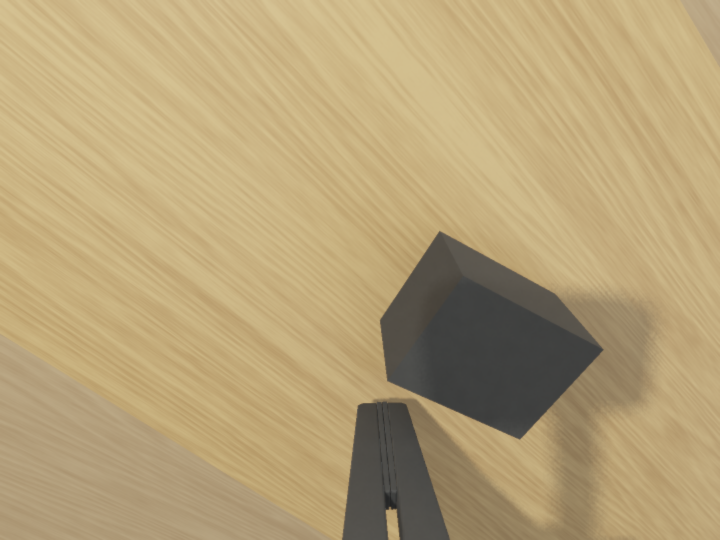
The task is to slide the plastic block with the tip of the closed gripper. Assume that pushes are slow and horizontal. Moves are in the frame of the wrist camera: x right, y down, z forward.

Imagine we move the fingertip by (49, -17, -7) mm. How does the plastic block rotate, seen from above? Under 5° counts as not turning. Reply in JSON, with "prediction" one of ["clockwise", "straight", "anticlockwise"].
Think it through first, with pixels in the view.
The push goes from (381, 409) to (531, 363).
In the view, it goes mostly right.
The center of mass is at (479, 333). Projected to the push's height, it's at (476, 326).
The push's line passes below the center of mass.
Pushing right, below the center of mass, turns it counterclockwise.
Answer: {"prediction": "anticlockwise"}

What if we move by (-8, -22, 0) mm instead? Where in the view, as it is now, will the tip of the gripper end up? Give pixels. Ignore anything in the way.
(357, 346)
